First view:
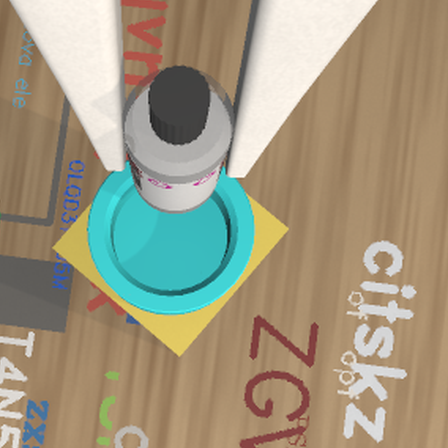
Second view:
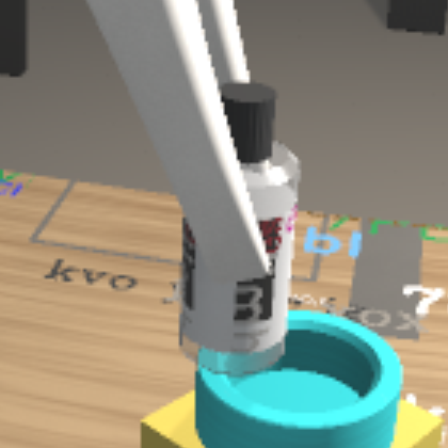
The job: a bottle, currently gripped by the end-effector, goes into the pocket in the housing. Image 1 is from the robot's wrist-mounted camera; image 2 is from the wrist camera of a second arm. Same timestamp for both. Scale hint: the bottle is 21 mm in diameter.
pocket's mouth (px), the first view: (170, 229)
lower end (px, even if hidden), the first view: (175, 173)
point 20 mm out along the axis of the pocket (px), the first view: (171, 215)
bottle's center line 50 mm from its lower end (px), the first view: (178, 108)
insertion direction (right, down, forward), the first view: [0.03, 0.07, 1.00]
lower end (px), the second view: (231, 351)
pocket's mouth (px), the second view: (299, 363)
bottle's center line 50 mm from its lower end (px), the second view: (245, 125)
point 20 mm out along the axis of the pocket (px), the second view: (306, 279)
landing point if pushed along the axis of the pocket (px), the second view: (231, 356)
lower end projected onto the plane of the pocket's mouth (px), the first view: (175, 174)

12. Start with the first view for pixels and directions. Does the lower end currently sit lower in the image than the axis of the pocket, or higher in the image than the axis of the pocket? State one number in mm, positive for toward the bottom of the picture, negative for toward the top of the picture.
-13.8
